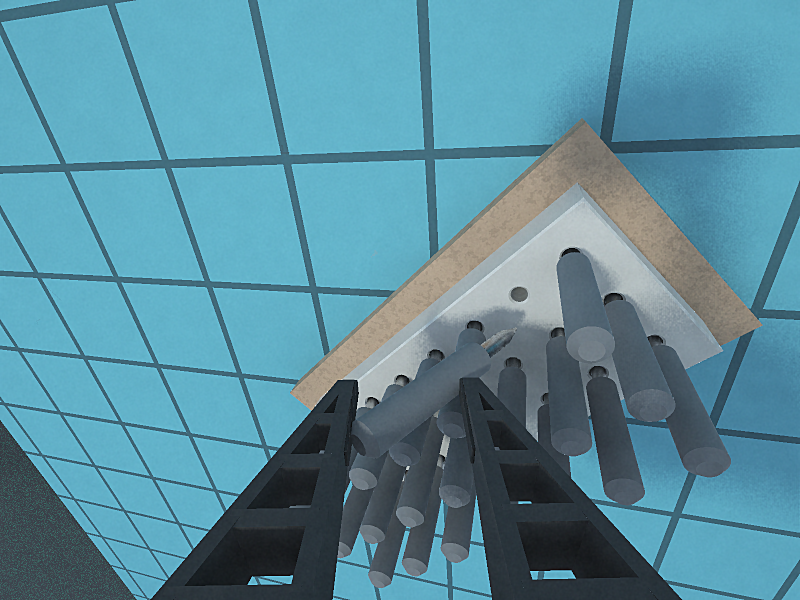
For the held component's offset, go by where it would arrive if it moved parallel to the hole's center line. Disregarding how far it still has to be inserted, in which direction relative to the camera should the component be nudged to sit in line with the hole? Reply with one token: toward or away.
toward
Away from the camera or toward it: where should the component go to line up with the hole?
Toward it
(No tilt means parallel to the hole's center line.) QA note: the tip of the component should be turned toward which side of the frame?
Left
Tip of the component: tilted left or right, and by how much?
Right by 30°
